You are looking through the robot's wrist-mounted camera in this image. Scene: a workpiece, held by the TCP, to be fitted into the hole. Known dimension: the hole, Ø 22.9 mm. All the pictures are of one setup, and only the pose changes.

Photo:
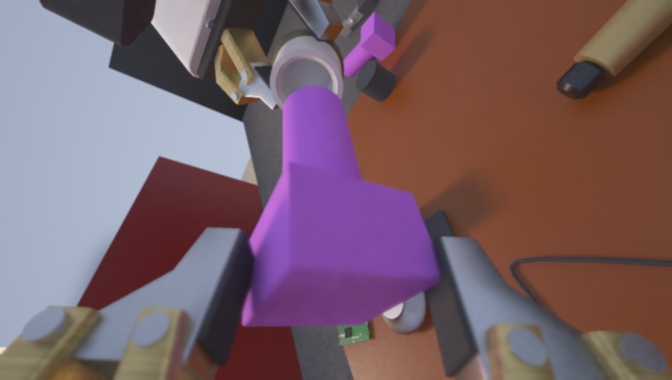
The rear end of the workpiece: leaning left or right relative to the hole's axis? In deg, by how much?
6 deg right
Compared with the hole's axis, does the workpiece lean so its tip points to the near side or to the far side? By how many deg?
5 deg to the near side
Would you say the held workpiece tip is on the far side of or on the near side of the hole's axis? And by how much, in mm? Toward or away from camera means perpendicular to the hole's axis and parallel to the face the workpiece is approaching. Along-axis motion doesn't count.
2.5 mm to the near side
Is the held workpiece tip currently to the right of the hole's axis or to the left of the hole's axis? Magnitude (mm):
3.5 mm right
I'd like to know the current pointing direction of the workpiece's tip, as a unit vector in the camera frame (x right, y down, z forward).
[-0.12, -0.76, 0.63]

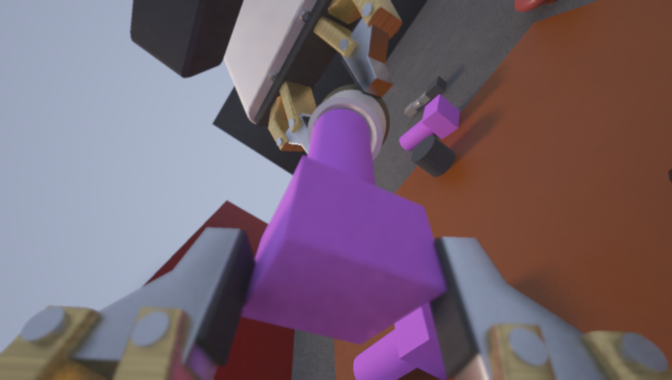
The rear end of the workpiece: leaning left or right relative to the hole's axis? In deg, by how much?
11 deg right
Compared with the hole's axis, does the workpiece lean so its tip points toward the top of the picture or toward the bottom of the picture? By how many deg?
11 deg up
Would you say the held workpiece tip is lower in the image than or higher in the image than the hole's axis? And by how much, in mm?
2.6 mm higher
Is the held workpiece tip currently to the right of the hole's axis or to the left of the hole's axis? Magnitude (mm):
0.4 mm right
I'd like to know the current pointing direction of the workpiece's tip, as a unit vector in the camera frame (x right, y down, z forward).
[0.04, -0.65, 0.76]

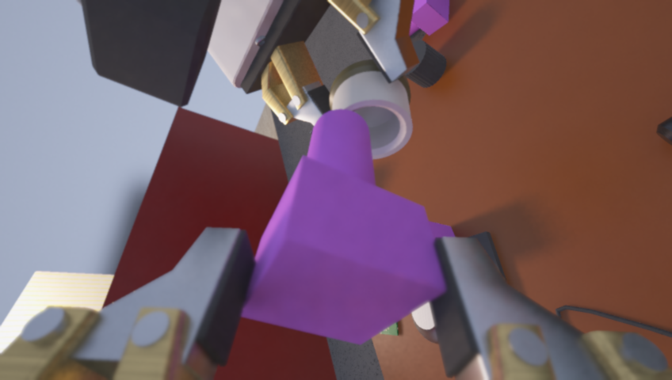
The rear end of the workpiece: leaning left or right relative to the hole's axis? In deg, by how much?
1 deg right
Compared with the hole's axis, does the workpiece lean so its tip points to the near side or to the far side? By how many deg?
15 deg to the far side
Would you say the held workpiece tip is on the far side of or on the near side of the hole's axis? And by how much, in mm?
1.9 mm to the near side
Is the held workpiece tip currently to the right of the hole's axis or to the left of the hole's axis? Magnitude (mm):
11.6 mm left
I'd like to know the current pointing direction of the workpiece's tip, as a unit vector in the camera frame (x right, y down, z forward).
[0.04, -0.65, 0.76]

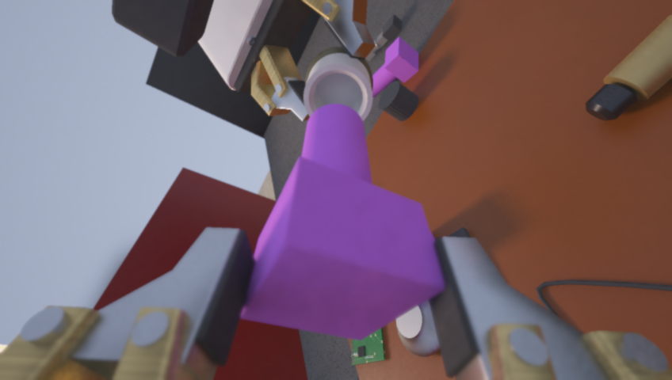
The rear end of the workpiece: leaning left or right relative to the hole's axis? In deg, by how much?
2 deg right
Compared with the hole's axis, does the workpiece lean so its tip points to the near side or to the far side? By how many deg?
2 deg to the near side
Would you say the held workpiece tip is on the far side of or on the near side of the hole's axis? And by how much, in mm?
0.4 mm to the far side
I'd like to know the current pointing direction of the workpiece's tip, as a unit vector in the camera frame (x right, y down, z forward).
[0.00, -0.68, 0.73]

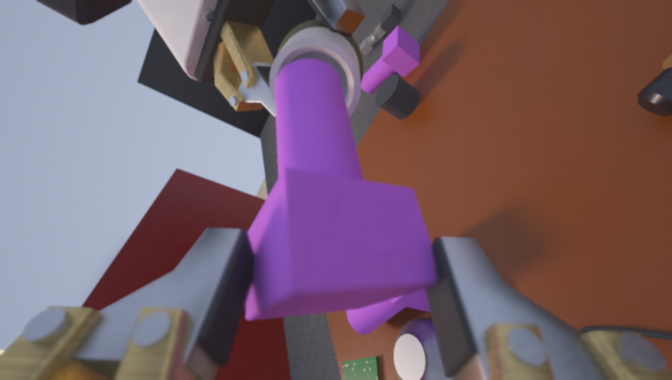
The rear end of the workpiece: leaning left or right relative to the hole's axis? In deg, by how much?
16 deg right
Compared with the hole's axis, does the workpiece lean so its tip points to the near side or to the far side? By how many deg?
16 deg to the near side
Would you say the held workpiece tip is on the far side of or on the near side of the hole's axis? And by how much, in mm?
0.8 mm to the near side
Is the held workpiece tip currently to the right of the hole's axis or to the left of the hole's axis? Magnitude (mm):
2.1 mm left
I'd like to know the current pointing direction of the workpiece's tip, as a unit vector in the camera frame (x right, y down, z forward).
[-0.14, -0.86, 0.49]

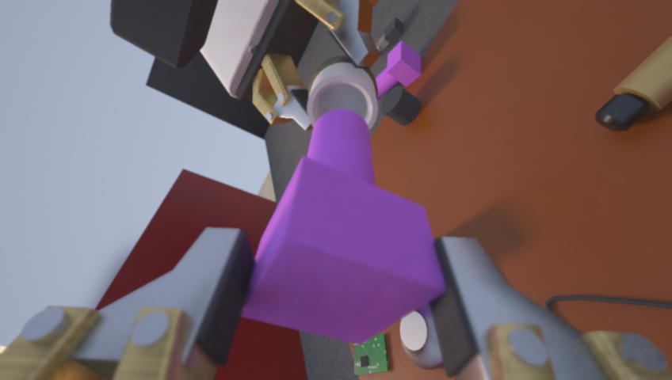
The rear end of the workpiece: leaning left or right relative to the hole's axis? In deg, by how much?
0 deg
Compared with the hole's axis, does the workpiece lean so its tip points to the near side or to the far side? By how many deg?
0 deg
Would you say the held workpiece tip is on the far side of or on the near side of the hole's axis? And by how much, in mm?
0.0 mm
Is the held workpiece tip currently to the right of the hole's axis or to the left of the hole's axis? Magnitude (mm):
0.0 mm
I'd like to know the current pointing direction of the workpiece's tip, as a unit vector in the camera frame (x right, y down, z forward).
[0.04, -0.65, 0.76]

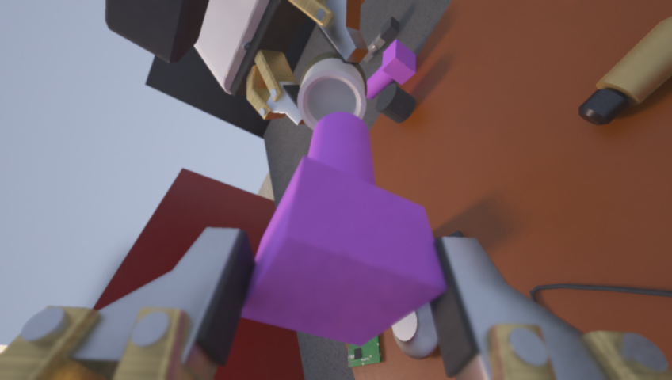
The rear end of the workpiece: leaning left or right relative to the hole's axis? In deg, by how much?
0 deg
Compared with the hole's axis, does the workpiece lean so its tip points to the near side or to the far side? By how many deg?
1 deg to the far side
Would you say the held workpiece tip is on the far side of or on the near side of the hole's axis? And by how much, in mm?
1.1 mm to the far side
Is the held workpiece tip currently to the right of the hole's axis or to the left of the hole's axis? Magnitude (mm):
5.2 mm right
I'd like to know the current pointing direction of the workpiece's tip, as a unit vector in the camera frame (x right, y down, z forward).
[0.04, -0.64, 0.77]

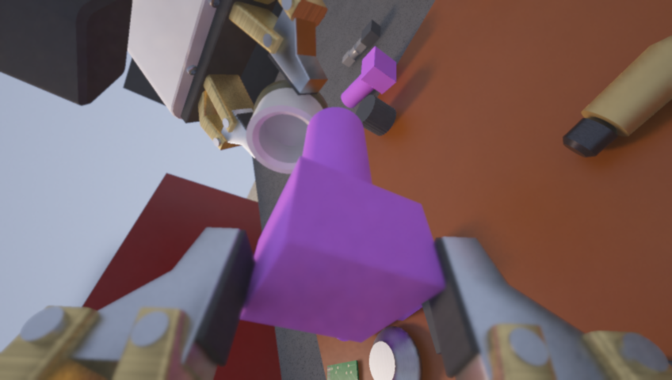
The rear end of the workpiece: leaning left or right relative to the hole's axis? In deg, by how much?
0 deg
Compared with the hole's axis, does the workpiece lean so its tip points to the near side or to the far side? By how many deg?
0 deg
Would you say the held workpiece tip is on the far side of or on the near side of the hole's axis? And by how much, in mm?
8.9 mm to the near side
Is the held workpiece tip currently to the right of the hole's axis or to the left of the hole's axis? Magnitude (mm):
18.4 mm right
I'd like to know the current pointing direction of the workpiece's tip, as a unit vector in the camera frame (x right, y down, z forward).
[0.00, -0.66, 0.75]
